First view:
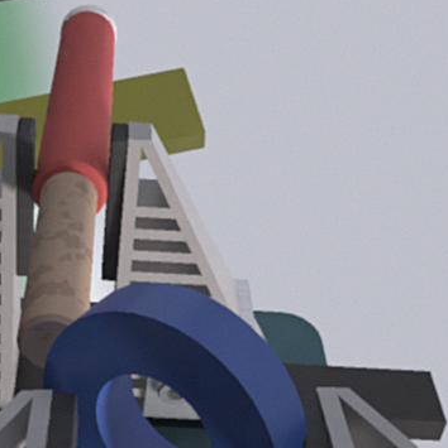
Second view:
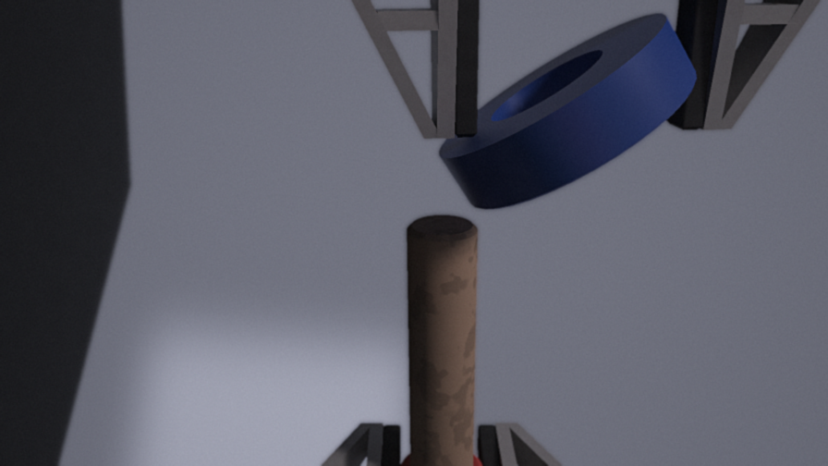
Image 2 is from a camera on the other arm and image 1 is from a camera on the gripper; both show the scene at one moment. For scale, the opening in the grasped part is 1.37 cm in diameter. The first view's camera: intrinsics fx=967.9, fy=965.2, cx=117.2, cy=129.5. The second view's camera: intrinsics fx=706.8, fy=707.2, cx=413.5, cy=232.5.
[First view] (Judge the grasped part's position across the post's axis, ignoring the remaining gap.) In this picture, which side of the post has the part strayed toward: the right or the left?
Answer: It has strayed toward the right.
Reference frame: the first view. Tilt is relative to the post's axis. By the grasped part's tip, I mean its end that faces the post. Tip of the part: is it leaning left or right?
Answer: Right.
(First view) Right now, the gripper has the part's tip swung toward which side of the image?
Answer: Right
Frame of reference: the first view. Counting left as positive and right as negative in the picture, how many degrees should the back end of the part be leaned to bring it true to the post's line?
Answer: -32.4°
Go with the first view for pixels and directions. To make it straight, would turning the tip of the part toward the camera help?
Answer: Yes
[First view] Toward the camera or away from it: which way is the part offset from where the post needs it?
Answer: Toward
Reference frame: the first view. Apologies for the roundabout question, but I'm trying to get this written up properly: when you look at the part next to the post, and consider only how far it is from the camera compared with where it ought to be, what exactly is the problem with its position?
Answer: It's too close to the camera
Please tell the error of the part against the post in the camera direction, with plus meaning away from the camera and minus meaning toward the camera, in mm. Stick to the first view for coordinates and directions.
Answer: -1 mm
